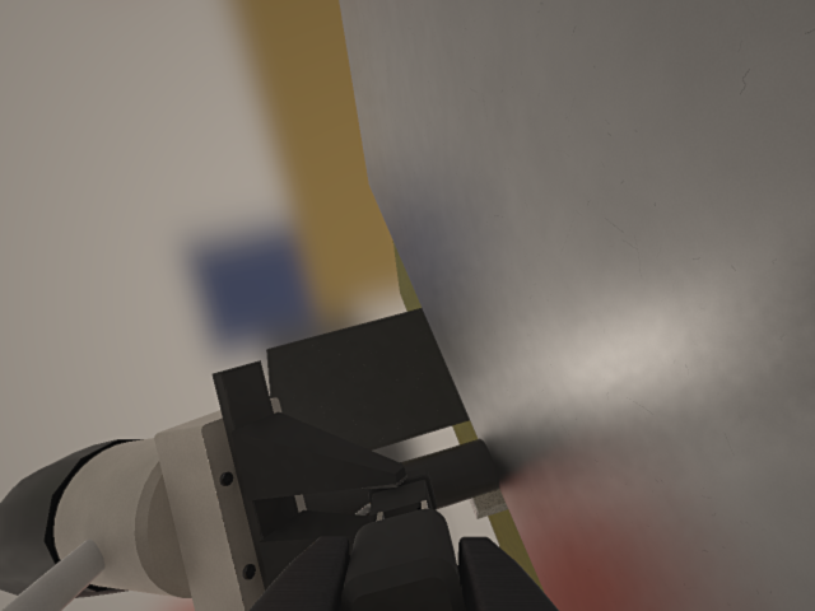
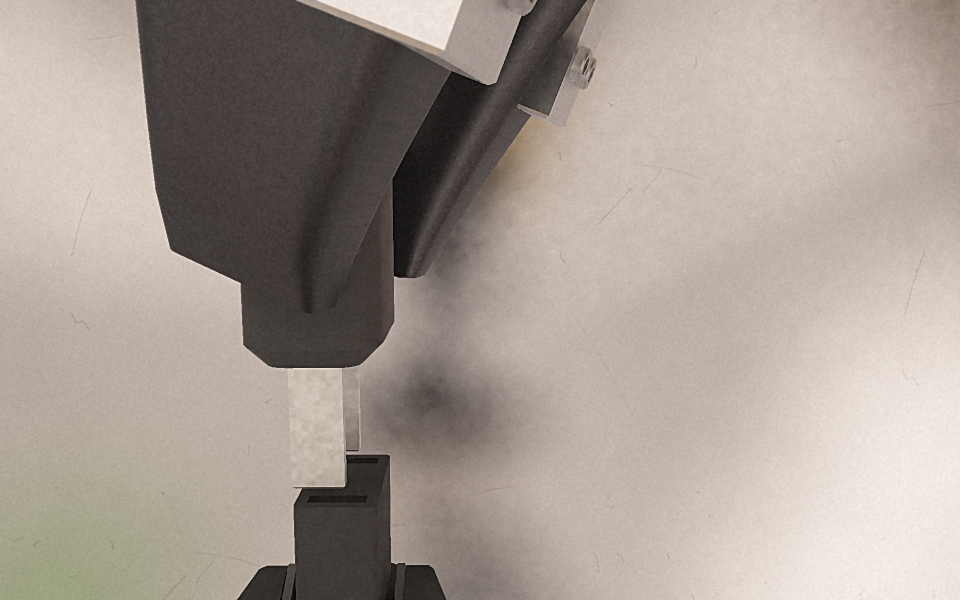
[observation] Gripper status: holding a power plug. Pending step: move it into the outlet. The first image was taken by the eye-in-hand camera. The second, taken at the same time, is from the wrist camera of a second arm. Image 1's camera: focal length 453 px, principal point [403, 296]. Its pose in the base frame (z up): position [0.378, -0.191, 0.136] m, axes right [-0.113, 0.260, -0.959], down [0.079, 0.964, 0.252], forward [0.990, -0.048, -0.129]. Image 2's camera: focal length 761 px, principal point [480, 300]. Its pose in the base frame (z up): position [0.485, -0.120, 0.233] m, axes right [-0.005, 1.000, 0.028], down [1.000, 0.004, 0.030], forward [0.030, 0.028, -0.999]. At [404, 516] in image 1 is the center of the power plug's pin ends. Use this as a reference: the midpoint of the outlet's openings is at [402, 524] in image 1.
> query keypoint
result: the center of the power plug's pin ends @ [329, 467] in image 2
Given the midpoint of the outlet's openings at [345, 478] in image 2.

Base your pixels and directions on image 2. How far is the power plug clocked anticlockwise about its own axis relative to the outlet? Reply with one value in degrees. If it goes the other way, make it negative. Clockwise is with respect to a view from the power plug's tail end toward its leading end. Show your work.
Across its leading end, its midline runs from [304, 468] to [353, 467]
Matched to the outlet, that would run from [304, 468] to [353, 467]
So it's rolled about 0°
Answer: 0
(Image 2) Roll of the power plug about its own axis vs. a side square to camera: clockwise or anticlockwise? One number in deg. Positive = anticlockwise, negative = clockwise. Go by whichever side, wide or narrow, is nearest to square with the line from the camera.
-11
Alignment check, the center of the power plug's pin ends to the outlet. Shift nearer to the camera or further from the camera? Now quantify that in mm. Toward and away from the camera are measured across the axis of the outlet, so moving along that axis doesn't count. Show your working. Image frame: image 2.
Image 2: leading end at [329, 467], outlet at [345, 478]
Image 1: leading end at [404, 516], outlet at [402, 524]
Let g be the gap along the axis, d the offset away from image 2's camera, and s the offset to the right in image 2
s ≈ -2.1 mm
In image 2 it looks 1.5 mm out along the axis: 0.93 g + 0.36 d = 1.5
In image 1 it looks 0.7 mm across the axis (right is positive): 0.91 d + 0.42 s = 0.7
Solving: g = 0.9 mm, d = 1.7 mm
Answer: nearer, 1.7 mm
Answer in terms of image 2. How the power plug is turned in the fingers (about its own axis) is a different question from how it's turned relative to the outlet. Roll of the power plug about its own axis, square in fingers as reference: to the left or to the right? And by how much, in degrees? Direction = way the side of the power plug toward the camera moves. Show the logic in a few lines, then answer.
Across its leading end, its midline runs from [304, 468] to [353, 467]
Square in the fingers, that would run from [306, 465] to [351, 470]
So it's rolled about 15° to the right
Answer: right, 15 degrees
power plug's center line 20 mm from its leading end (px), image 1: [404, 553]
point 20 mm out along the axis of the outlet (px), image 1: [401, 562]
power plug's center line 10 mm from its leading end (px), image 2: [326, 392]
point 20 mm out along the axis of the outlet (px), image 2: [342, 324]
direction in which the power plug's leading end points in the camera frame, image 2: [0.00, 0.99, 0.15]
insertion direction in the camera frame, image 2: [-0.01, 0.99, 0.15]
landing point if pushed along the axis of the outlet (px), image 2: [329, 474]
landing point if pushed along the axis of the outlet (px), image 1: [404, 515]
